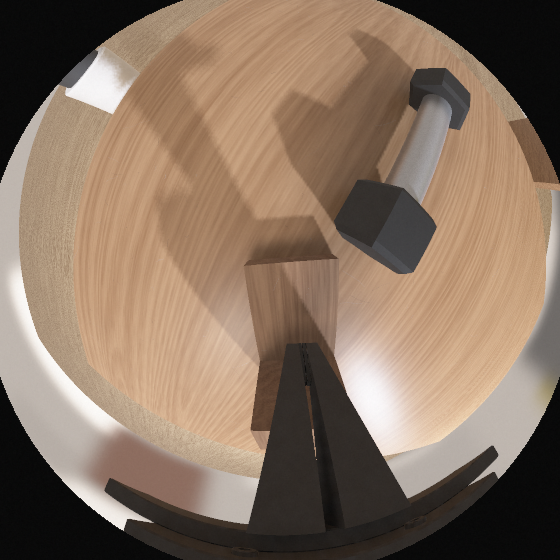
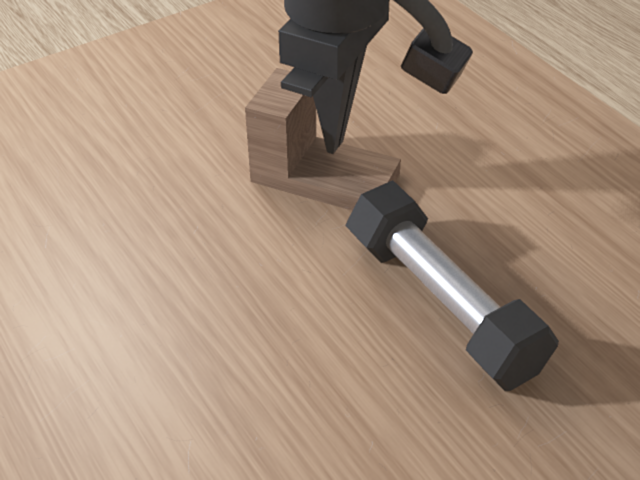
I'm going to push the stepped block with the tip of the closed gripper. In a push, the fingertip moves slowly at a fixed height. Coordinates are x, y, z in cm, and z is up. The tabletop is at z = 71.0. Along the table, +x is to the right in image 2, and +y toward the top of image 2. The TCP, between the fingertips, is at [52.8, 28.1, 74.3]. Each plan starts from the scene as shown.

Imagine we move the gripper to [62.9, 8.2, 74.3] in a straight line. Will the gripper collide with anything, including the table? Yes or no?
Yes

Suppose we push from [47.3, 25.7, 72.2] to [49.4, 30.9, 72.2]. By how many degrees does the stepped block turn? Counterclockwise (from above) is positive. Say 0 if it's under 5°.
-25

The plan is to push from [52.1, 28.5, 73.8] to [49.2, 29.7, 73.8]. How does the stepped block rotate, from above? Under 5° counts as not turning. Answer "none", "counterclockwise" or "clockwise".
none

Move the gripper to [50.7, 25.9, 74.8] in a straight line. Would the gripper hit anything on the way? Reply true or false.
false

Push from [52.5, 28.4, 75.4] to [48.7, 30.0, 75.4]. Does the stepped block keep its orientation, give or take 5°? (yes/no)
yes

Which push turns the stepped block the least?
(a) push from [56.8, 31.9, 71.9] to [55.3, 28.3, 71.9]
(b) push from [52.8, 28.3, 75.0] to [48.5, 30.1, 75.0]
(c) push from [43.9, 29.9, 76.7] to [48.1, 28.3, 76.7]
(b)

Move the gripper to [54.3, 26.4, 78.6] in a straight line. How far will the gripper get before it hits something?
All the way

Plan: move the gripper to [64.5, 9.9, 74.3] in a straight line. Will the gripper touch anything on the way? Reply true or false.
true

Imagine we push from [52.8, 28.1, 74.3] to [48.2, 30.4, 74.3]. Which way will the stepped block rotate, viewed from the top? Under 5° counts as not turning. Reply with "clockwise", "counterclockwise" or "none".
none

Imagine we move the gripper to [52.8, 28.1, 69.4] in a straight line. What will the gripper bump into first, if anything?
The stepped block

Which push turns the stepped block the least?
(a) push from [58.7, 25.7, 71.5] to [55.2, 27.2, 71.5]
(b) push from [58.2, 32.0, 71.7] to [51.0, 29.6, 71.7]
(a)

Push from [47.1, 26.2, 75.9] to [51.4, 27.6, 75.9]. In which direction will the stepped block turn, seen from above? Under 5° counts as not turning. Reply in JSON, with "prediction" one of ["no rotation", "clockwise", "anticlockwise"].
{"prediction": "anticlockwise"}

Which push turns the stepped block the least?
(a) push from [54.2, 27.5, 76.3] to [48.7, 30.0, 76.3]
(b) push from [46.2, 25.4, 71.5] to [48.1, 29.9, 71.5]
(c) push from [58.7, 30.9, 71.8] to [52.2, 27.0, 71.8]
(a)
